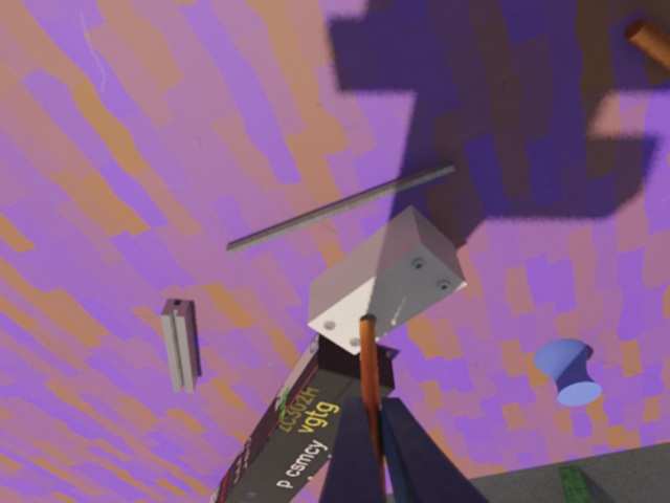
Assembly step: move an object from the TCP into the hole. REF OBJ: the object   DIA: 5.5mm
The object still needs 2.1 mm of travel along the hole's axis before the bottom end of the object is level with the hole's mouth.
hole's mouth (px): [368, 320]
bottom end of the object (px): [366, 324]
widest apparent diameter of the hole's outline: 17 px
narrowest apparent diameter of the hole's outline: 11 px
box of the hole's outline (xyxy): [359, 315, 376, 326]
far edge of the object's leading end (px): [367, 329]
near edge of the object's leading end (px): [366, 320]
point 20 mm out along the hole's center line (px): [372, 368]
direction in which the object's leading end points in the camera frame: [0.00, -0.73, 0.68]
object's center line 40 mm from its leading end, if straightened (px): [375, 434]
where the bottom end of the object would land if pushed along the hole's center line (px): [366, 320]
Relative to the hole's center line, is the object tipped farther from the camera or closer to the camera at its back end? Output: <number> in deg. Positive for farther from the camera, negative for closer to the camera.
8
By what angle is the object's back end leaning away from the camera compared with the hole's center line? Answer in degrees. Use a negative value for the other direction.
8
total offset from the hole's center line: 1 mm
